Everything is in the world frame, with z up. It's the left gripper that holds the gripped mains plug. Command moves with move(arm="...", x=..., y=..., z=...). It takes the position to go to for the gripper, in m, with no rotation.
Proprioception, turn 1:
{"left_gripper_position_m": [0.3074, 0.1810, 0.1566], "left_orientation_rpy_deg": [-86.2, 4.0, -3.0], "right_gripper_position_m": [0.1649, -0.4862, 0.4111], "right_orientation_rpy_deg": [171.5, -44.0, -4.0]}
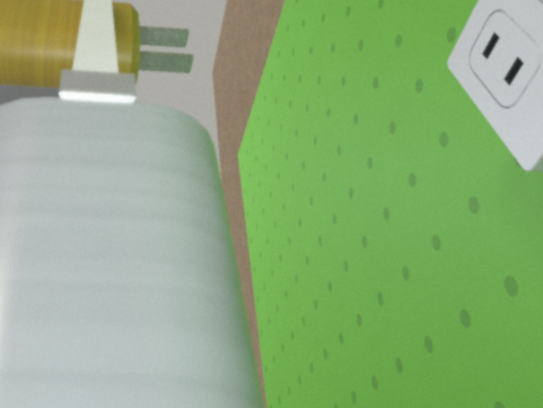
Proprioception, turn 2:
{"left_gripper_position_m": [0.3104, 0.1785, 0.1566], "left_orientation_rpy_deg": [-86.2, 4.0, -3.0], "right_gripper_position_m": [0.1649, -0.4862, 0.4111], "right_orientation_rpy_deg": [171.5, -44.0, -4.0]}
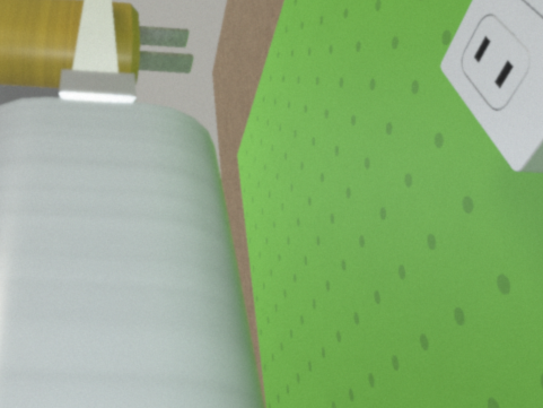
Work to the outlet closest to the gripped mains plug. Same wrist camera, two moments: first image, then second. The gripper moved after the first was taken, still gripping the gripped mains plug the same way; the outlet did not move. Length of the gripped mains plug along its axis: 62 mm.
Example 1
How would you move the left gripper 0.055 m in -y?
move(arm="left", x=0.3104, y=0.1235, z=0.1566)
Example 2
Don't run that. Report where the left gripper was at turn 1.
[0.3074, 0.1810, 0.1566]
